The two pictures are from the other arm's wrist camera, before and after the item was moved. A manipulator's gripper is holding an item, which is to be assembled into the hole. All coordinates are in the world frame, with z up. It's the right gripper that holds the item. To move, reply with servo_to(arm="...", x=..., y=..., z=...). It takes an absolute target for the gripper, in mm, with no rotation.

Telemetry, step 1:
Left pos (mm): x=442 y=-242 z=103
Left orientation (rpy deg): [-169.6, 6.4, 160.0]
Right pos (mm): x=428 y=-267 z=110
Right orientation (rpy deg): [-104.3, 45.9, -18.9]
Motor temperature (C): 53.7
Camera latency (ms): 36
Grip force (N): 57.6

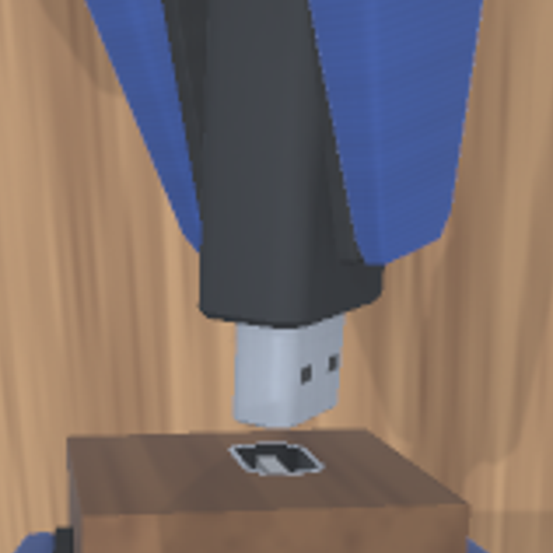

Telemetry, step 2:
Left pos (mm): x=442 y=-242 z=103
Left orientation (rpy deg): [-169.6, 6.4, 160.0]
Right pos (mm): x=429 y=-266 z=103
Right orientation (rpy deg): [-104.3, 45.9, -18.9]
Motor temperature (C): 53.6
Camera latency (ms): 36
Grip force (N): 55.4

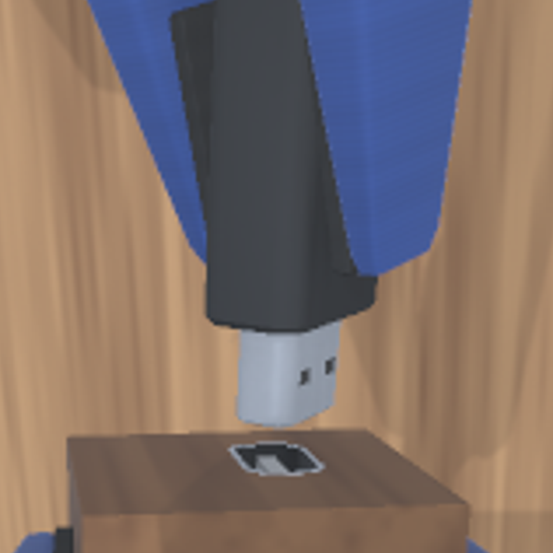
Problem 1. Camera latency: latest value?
36 ms

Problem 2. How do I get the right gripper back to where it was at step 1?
servo_to(arm="right", x=428, y=-267, z=110)
